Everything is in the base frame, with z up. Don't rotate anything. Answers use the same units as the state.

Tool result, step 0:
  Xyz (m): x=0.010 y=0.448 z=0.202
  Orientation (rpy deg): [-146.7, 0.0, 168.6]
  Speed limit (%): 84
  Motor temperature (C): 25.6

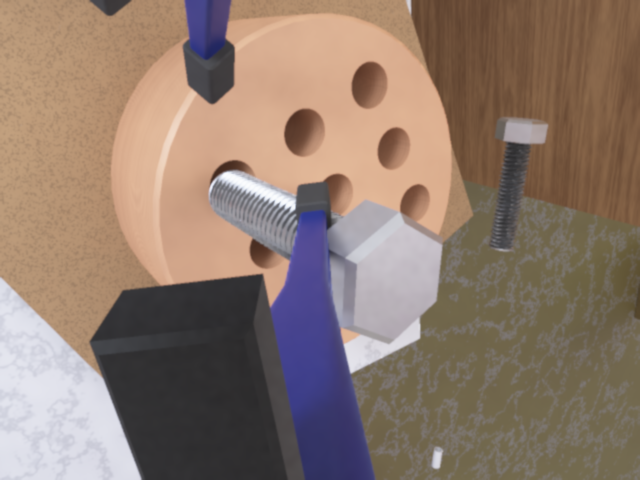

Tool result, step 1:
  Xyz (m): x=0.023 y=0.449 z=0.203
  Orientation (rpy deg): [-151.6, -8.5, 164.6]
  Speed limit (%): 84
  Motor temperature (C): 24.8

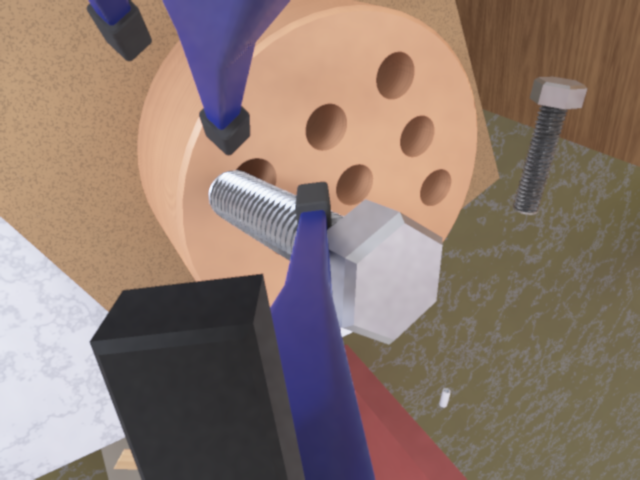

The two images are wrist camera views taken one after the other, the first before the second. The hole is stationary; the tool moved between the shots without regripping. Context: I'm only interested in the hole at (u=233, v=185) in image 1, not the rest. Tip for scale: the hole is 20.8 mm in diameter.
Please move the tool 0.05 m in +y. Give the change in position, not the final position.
x=0.000 y=0.050 z=0.000
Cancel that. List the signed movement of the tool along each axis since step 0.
x=0.013 y=0.001 z=0.001
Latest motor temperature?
24.8 C
